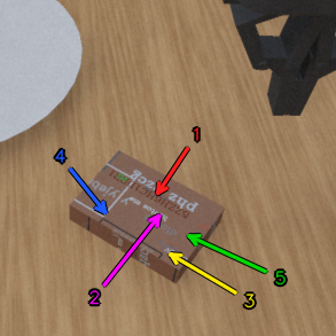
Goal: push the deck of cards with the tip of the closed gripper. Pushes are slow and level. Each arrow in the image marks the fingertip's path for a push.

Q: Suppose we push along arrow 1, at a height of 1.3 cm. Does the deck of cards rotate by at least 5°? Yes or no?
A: No
